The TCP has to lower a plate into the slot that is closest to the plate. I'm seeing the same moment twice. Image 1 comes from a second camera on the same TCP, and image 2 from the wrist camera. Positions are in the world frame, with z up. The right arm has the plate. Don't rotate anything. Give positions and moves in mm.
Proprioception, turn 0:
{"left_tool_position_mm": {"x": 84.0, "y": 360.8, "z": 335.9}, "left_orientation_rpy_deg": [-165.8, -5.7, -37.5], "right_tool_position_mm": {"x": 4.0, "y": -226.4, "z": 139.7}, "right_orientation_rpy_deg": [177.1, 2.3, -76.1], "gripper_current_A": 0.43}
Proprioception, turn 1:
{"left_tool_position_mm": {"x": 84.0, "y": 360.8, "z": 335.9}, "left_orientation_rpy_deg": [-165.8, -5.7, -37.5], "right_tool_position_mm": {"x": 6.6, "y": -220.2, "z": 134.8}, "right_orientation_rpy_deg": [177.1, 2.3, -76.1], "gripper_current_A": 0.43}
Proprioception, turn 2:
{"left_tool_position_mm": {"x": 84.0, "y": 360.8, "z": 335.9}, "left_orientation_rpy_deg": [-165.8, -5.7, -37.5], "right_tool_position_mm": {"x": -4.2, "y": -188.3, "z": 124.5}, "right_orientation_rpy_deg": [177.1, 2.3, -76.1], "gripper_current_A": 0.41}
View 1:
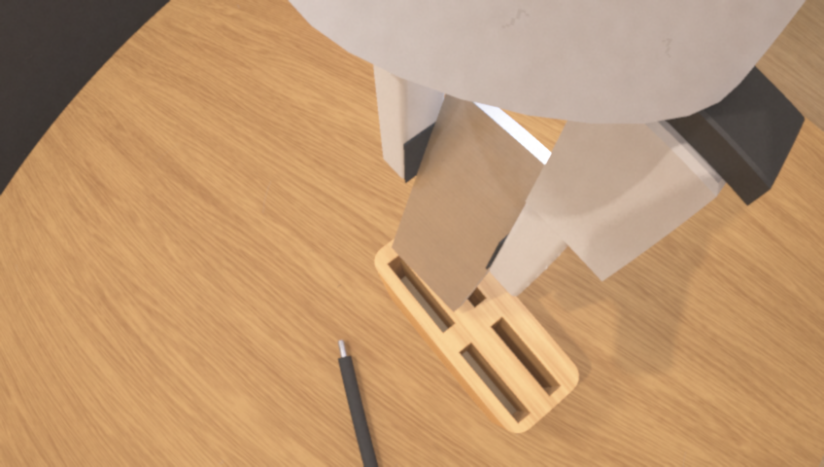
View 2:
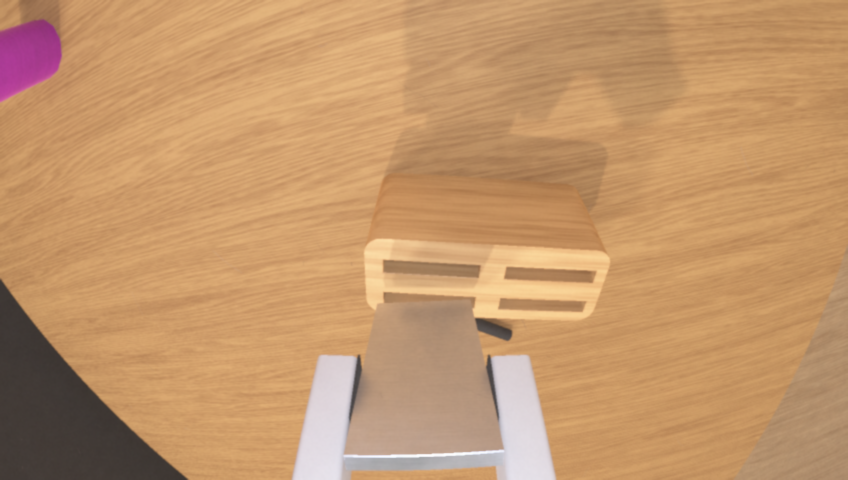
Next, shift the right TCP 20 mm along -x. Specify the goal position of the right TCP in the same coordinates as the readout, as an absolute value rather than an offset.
{"x": -24.2, "y": -188.3, "z": 124.5}
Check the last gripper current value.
0.41 A
